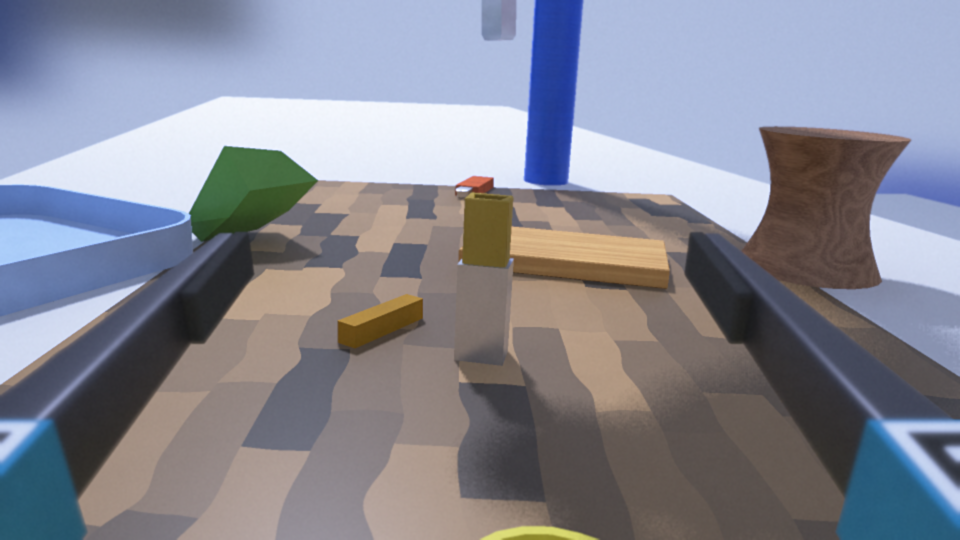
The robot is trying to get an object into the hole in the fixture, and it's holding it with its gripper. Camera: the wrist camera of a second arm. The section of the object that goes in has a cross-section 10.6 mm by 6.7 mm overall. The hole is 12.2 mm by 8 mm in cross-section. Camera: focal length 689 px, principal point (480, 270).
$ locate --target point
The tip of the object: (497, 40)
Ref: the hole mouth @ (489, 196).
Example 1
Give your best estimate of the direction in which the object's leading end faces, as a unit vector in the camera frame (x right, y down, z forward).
[0.01, 0.96, 0.26]
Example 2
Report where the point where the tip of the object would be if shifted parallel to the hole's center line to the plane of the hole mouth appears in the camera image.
(489, 196)
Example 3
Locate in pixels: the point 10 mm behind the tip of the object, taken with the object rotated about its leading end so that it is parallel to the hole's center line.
(499, 8)
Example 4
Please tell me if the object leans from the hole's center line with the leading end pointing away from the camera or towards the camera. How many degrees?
1° towards
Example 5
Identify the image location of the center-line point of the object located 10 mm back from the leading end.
(497, 8)
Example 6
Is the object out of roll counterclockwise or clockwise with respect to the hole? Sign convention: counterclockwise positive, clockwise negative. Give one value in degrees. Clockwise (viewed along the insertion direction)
-28
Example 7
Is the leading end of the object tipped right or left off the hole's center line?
right
